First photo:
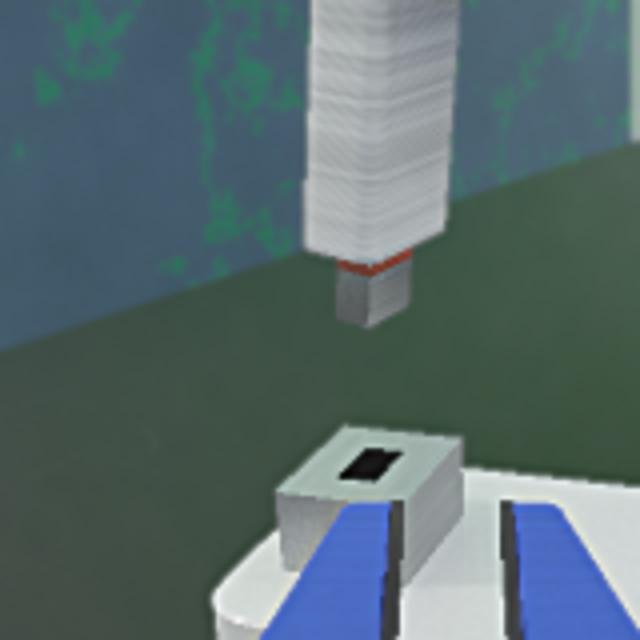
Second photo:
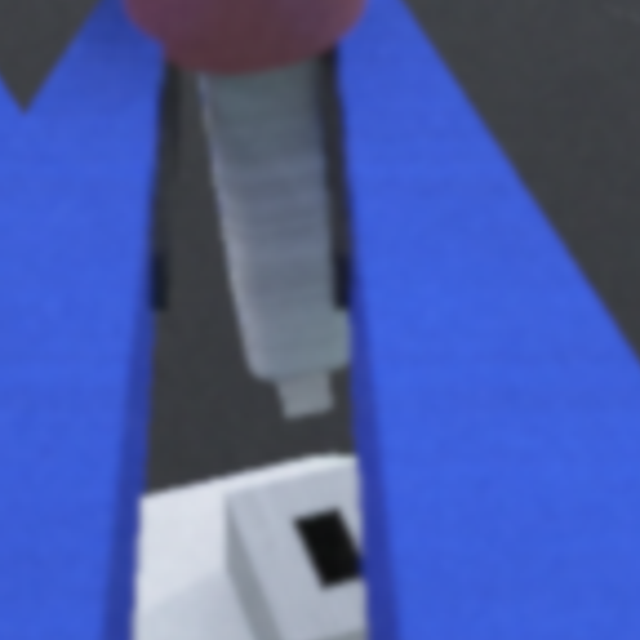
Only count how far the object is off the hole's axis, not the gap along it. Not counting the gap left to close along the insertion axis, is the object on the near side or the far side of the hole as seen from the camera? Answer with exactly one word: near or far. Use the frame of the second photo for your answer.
far
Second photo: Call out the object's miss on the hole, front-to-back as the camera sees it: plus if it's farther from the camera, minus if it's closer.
+1 mm
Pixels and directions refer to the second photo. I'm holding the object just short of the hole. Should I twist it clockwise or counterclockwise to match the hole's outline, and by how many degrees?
Counterclockwise, 10 degrees.
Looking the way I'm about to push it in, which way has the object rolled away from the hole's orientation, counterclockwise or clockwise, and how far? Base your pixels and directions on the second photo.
Clockwise, 10°.
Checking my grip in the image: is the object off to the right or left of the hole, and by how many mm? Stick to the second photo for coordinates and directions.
Left, 3 mm
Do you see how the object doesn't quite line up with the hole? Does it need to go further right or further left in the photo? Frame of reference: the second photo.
It needs to go further right.
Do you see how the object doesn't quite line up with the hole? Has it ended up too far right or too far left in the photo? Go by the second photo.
It's ended up too far left.
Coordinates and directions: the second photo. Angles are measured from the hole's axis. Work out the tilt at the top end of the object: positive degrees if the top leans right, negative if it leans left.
-7°
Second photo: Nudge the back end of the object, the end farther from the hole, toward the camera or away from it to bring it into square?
Away from it
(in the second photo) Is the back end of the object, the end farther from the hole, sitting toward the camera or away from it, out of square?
Toward the camera
